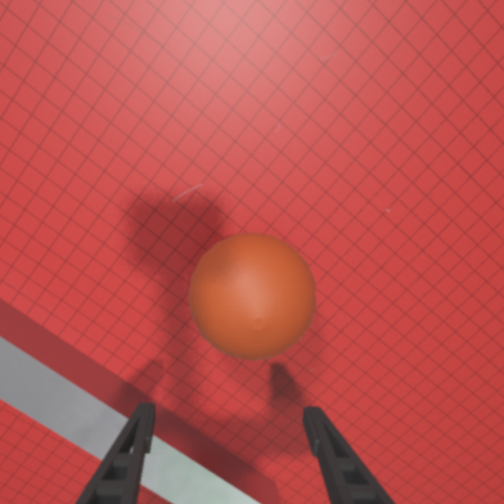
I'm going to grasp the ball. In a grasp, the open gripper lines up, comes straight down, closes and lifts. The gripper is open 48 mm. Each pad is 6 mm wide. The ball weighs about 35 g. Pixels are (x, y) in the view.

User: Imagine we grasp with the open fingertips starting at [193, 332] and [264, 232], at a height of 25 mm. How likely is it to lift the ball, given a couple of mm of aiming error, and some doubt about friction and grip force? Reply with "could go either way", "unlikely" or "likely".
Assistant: could go either way
